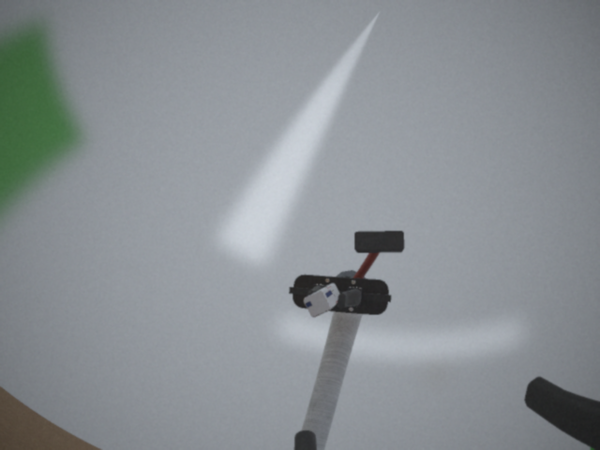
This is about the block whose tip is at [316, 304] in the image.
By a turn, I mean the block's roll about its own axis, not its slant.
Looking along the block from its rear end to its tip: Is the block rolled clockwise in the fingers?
yes
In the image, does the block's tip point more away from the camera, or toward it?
toward
